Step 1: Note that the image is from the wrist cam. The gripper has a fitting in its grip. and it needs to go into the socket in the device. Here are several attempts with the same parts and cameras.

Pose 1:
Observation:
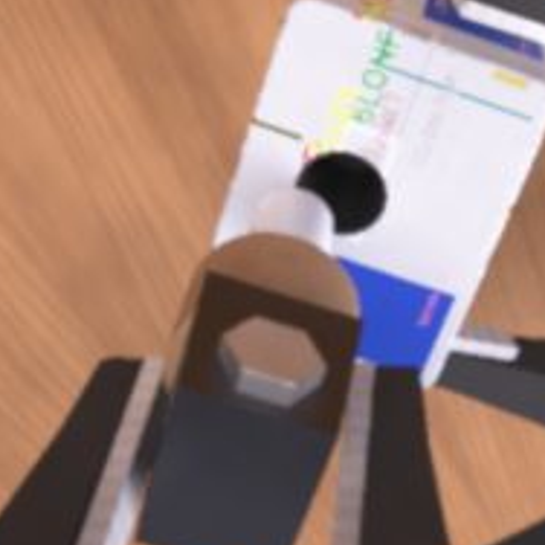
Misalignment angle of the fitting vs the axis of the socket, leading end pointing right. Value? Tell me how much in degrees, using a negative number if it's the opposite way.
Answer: -3.0

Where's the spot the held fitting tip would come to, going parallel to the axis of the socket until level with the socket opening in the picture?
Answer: (296, 215)

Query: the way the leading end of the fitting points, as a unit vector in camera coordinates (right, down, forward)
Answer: [-0.02, -0.40, 0.92]

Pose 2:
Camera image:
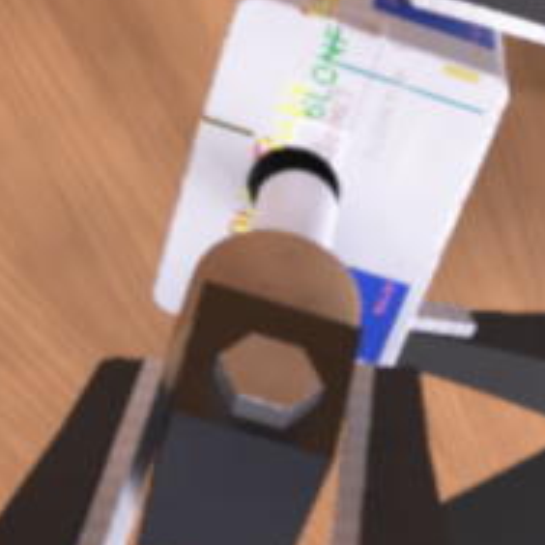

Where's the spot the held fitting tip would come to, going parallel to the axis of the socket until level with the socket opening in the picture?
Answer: (298, 197)

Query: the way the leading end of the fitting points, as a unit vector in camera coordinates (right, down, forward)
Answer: [0.00, -0.48, 0.88]

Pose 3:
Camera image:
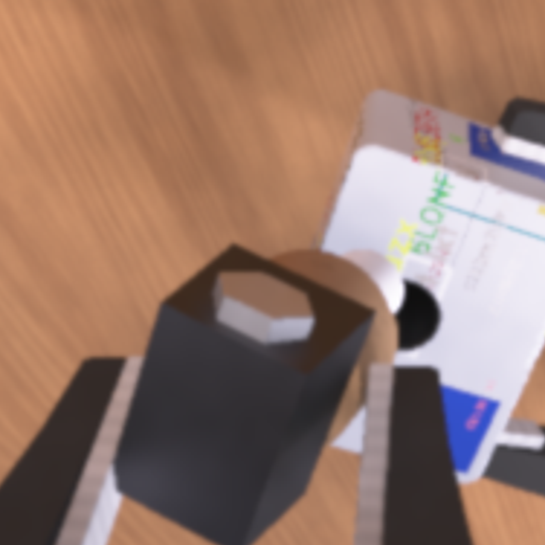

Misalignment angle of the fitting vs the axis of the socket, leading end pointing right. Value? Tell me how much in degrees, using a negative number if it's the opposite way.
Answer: 14.3

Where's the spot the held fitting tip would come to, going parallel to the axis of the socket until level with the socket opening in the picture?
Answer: (370, 252)

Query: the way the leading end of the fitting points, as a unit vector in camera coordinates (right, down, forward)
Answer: [0.21, -0.12, 0.97]

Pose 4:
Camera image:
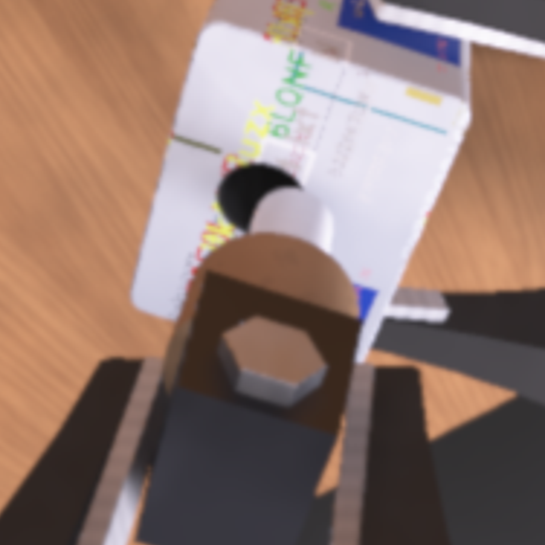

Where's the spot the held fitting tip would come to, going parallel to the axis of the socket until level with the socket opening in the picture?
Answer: (296, 208)

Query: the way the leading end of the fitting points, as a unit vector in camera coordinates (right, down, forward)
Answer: [-0.02, -0.40, 0.92]

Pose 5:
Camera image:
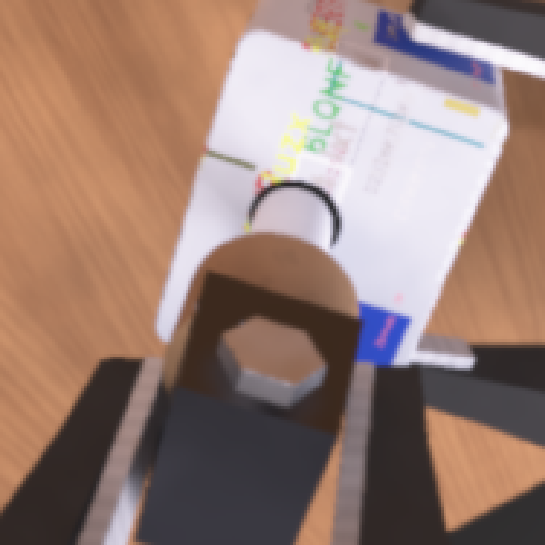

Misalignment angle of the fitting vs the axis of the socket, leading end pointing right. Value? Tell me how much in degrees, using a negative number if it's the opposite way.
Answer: 0.0

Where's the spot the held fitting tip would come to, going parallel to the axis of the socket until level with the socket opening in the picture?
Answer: (293, 221)

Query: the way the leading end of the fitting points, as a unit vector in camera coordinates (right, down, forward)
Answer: [-0.02, -0.40, 0.92]

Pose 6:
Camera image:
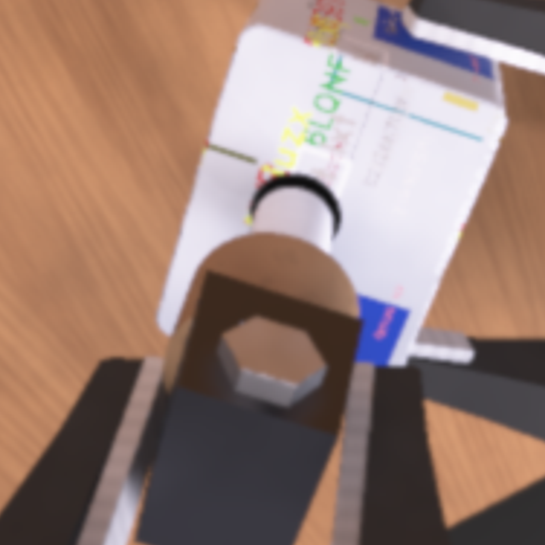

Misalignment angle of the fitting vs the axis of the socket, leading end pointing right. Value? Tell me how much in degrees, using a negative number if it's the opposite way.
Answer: 0.0

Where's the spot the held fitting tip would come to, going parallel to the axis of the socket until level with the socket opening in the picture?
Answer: (295, 214)

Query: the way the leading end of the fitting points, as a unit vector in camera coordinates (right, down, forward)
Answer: [-0.02, -0.40, 0.92]

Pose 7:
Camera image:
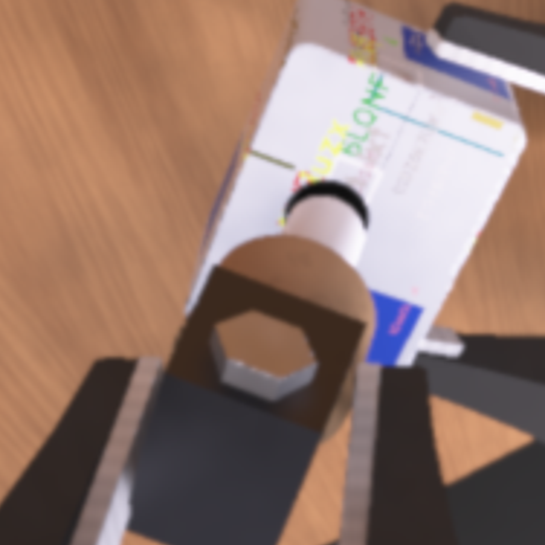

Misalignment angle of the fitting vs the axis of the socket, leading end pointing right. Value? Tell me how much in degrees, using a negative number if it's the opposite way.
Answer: 10.0

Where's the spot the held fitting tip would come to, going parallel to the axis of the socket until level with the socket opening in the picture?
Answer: (328, 184)

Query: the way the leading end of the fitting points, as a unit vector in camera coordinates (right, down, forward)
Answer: [0.09, -0.36, 0.93]
